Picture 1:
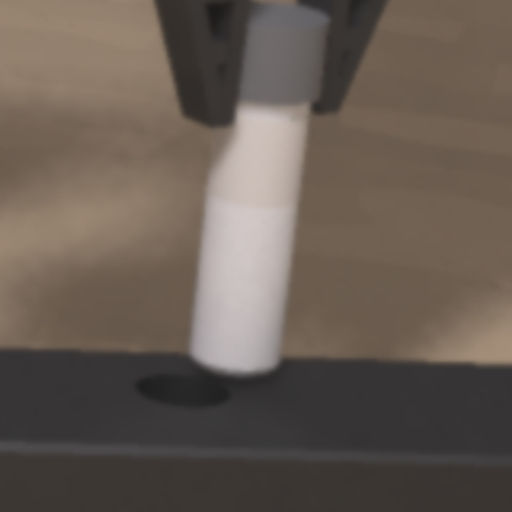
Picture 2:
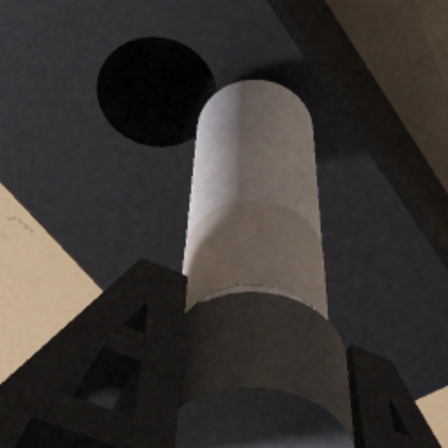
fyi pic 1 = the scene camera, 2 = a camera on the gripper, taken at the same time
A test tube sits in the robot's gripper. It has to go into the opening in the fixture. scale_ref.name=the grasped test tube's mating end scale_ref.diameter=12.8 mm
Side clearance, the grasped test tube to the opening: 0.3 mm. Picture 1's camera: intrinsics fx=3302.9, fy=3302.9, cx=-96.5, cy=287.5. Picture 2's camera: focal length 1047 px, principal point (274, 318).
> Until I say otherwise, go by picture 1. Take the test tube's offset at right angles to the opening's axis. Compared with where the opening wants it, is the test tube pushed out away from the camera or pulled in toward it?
Pushed out
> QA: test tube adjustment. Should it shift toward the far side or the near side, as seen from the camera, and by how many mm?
Near side, 9.2 mm
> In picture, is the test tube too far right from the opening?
Yes
